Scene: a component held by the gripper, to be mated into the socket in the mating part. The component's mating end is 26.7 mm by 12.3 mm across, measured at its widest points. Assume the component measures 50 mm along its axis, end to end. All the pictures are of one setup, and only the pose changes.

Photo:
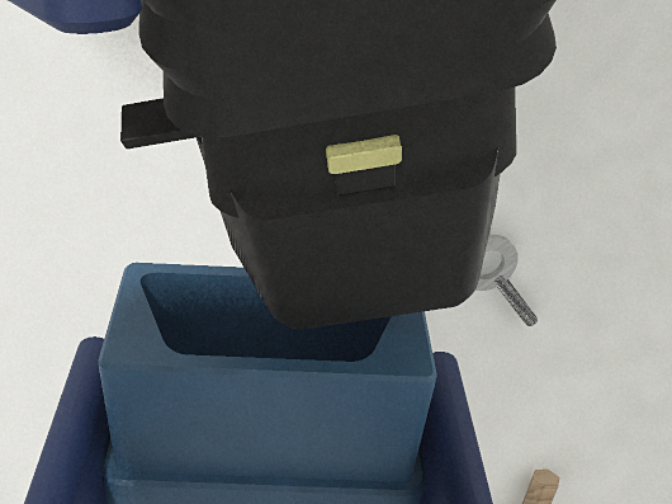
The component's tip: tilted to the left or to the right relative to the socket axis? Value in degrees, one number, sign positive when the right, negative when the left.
9
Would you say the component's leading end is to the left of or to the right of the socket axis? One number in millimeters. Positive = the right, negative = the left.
9.1
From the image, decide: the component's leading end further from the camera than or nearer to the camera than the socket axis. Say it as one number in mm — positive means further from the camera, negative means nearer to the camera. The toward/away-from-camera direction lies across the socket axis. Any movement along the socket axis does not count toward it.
4.3
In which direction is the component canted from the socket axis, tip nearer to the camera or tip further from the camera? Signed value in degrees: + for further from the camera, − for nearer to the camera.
20

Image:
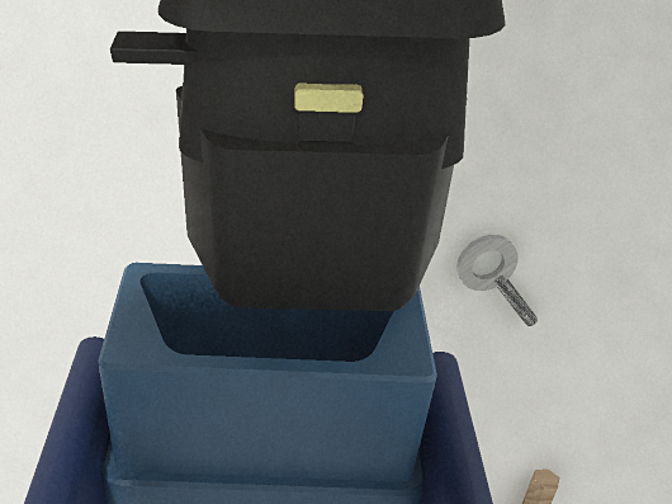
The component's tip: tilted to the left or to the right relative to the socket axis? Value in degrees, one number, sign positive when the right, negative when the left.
1
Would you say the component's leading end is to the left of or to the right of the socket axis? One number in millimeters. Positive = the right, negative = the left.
4.0
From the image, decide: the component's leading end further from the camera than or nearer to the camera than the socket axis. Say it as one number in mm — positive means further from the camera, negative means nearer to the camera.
5.7
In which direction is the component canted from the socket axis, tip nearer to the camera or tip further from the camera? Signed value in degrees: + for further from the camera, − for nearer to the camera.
1

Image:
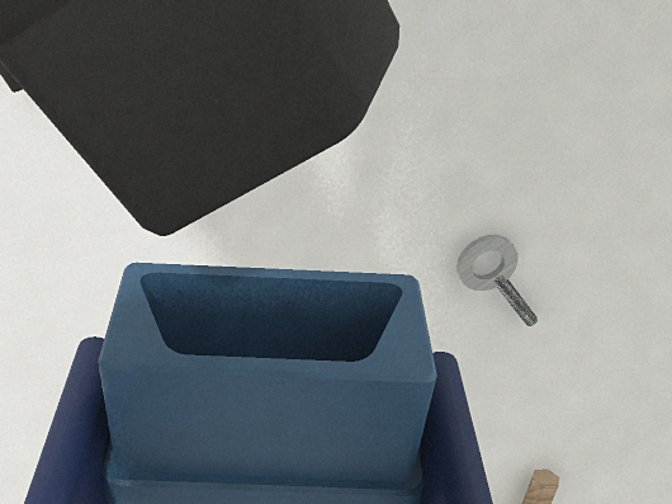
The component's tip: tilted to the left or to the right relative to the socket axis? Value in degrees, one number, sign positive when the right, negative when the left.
34
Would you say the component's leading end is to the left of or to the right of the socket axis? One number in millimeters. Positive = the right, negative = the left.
-1.7
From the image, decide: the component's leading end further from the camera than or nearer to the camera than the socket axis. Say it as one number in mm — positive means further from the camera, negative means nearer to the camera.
-2.8
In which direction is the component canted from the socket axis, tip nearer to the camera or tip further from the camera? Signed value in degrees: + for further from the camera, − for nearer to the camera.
-1

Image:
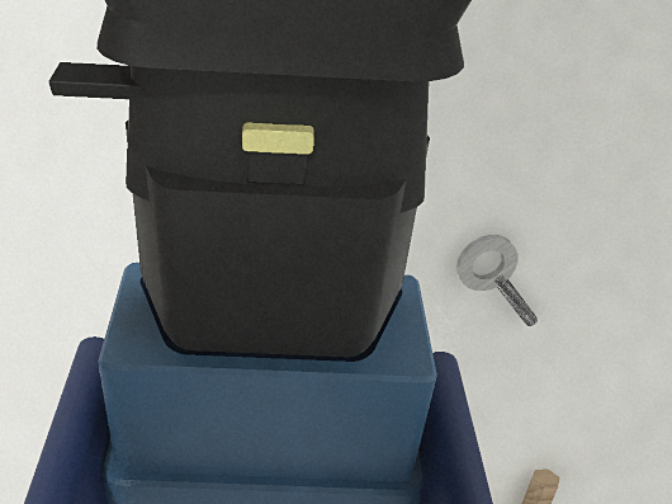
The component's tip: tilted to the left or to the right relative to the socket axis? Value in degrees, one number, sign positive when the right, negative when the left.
0
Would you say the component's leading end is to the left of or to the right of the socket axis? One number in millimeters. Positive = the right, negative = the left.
0.0
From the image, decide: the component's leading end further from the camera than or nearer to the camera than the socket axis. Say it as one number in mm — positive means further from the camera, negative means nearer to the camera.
0.0
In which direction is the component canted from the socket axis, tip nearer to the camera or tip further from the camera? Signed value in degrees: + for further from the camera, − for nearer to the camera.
0

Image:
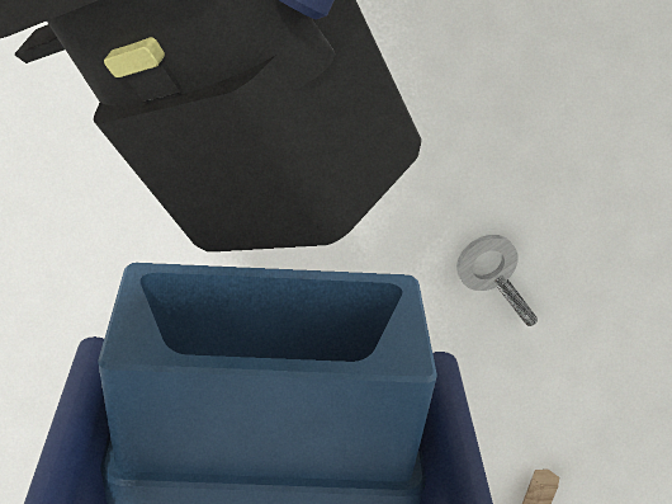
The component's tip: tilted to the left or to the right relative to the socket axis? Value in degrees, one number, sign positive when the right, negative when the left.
32
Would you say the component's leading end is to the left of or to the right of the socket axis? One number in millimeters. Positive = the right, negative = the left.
1.2
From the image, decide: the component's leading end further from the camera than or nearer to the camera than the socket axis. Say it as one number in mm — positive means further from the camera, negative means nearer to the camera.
7.7
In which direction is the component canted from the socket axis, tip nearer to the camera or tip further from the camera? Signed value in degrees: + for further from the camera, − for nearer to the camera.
6

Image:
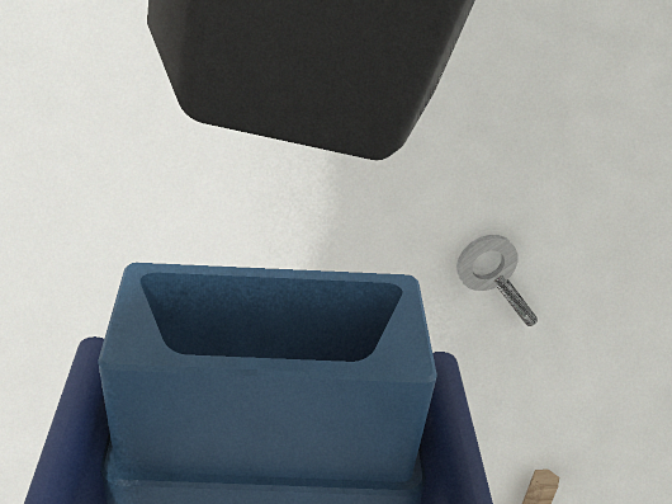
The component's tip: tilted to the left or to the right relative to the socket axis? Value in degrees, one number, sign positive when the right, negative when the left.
-11
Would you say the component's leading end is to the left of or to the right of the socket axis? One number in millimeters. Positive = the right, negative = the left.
0.9
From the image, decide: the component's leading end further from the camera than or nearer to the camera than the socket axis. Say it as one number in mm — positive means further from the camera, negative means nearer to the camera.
6.8
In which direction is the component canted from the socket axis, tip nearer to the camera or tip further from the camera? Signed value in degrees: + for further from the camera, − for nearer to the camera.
12

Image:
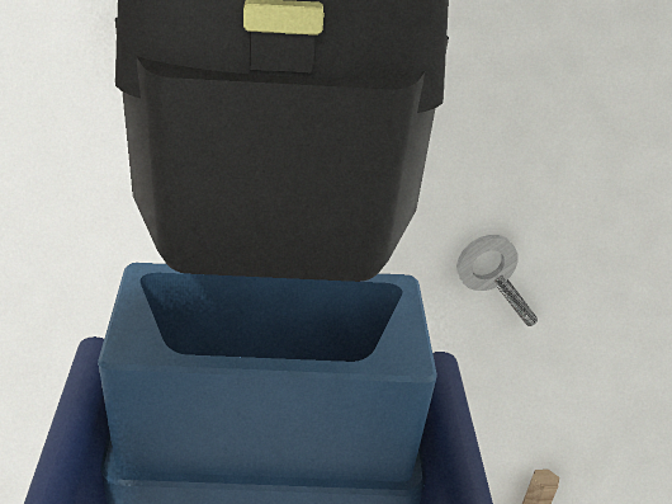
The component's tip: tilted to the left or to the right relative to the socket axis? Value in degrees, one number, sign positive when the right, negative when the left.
0
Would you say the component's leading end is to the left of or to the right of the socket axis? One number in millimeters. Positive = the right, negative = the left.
0.0
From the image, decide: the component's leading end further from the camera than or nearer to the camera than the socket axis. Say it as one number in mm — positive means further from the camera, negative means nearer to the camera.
0.0
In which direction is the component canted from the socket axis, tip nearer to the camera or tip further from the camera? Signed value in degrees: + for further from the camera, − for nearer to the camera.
0

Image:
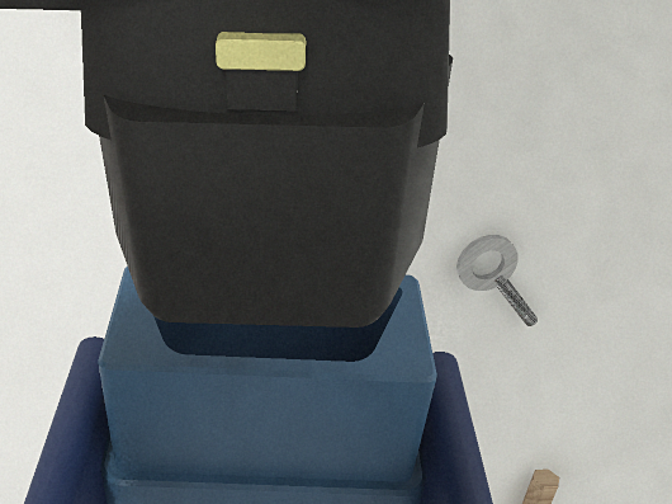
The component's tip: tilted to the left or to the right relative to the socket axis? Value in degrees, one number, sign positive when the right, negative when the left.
2
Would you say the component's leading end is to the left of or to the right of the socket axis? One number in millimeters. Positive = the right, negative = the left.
-0.5
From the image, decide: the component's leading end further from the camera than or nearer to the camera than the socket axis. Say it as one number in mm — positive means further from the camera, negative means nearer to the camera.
-6.7
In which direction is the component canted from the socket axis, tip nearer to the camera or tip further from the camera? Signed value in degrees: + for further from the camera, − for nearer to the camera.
1
